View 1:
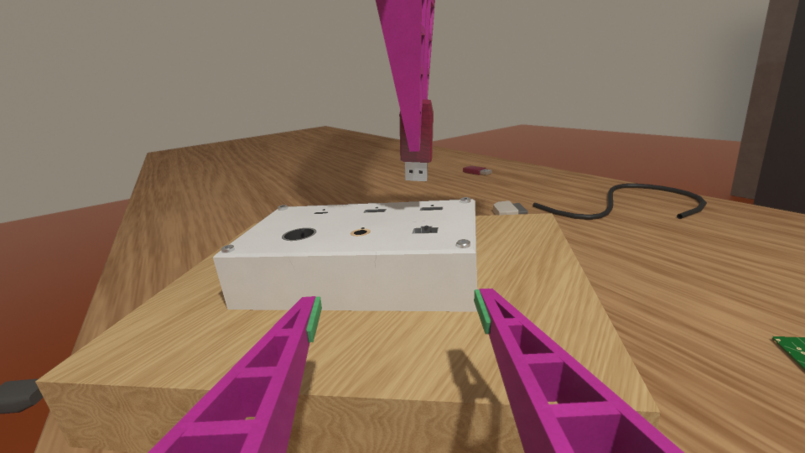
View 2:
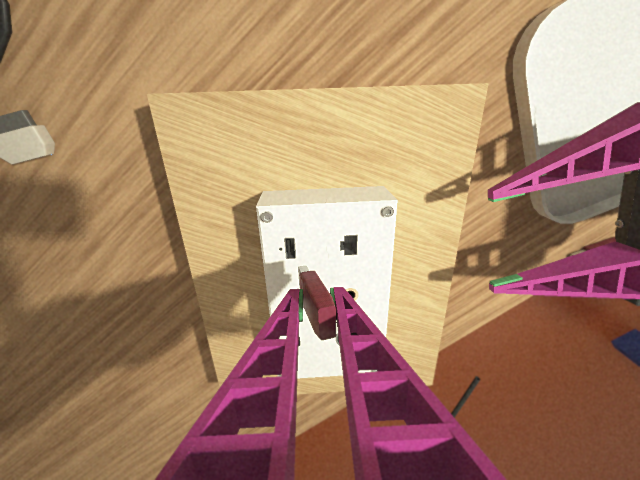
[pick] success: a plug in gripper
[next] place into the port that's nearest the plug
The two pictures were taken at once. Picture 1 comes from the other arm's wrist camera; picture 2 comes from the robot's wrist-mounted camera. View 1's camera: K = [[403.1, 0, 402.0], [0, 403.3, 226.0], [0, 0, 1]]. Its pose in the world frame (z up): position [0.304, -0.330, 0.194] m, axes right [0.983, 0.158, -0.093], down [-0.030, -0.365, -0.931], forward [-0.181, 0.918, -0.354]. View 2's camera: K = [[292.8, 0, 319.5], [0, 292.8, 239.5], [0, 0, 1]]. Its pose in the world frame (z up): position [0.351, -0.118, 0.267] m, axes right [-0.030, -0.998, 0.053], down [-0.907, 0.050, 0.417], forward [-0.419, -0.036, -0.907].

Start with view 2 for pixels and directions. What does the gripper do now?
Swing the plug's back end 12° to the left and 8° away from the viewer, pivoting on its tip. Shift the plug 7 mm to the left and 6 mm toward the viewer. Then slide it straight in.

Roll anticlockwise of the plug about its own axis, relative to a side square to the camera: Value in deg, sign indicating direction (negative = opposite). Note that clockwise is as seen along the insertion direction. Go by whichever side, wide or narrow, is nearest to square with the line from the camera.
-21
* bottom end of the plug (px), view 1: (416, 179)
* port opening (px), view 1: (431, 208)
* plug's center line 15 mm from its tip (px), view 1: (416, 154)
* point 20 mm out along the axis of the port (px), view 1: (429, 175)
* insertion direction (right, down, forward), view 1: [0.09, 0.93, 0.35]
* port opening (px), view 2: (290, 248)
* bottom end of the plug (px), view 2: (302, 276)
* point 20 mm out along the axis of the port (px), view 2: (288, 266)
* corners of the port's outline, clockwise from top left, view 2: (285, 238), (293, 238), (295, 257), (286, 258)
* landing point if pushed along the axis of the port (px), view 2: (302, 258)
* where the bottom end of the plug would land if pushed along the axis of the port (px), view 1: (419, 212)
